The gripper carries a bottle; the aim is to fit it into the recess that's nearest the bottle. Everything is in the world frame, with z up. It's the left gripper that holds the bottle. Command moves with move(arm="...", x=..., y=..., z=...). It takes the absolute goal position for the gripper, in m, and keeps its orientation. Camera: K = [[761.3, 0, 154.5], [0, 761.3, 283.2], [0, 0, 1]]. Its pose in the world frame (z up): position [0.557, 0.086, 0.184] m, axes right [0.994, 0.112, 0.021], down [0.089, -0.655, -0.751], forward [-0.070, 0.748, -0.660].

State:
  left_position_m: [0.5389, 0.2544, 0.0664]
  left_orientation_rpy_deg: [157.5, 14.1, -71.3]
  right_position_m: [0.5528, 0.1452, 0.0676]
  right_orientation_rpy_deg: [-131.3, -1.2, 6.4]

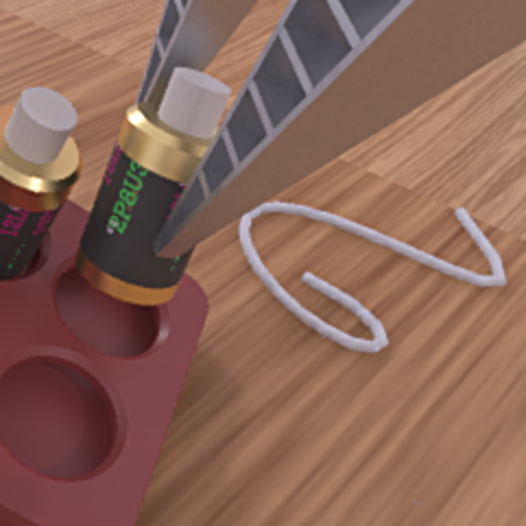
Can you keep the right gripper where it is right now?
move(arm="right", x=0.5528, y=0.1452, z=0.0676)
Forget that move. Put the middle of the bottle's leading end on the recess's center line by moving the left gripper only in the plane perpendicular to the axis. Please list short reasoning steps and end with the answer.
Now at [0.5389, 0.2544, 0.0664]
Move by [0.0021, 0.0012, -0.0010]
x: 0.5389 + 0.0021 = 0.5410
y: 0.2544 + 0.0012 = 0.2556
z: 0.0664 - 0.0010 = 0.0654
So: move(arm="left", x=0.5410, y=0.2556, z=0.0654)
